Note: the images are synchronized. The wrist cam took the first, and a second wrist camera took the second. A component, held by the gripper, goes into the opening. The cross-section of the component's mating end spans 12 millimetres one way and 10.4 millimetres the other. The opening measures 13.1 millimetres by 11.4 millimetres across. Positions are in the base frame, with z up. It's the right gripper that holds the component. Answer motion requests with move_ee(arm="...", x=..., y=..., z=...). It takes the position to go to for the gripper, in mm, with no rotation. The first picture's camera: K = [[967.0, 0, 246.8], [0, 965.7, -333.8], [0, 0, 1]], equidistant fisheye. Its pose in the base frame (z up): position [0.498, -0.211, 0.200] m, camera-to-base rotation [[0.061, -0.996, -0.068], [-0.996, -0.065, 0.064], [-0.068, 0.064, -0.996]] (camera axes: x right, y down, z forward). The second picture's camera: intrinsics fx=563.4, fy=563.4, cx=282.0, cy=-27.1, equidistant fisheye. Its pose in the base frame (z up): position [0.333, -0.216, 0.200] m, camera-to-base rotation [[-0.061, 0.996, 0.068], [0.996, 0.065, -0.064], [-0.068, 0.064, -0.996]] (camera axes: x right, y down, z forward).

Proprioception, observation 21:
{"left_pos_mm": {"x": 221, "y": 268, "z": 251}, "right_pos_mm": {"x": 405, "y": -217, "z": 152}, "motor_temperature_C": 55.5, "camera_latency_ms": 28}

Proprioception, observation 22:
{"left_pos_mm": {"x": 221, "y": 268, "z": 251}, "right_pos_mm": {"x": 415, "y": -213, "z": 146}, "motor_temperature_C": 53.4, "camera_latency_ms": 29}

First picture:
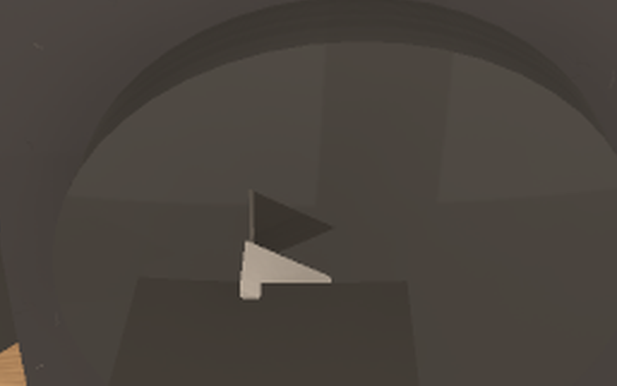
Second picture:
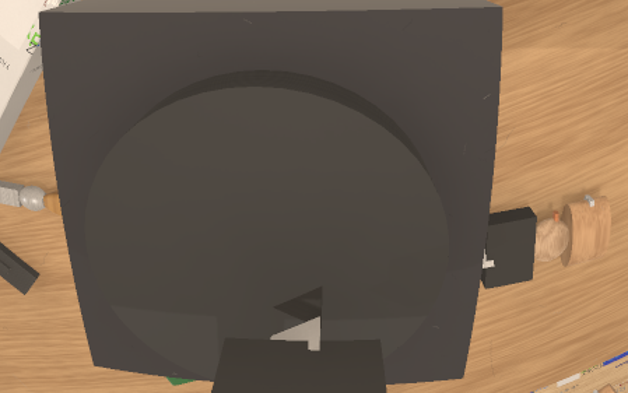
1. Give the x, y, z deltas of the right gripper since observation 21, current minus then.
{"x": 10, "y": 4, "z": -6}

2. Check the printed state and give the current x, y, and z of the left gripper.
{"x": 221, "y": 268, "z": 251}

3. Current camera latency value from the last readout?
29 ms
